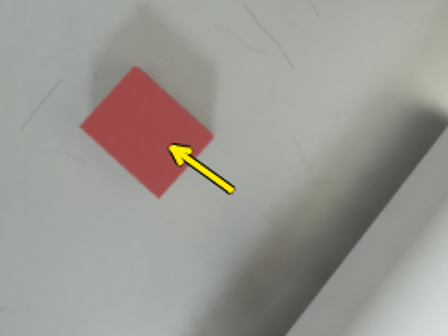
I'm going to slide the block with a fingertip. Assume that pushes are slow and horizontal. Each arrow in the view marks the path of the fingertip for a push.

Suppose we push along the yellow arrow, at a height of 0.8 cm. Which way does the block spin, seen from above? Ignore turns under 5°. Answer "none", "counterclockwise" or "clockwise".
none
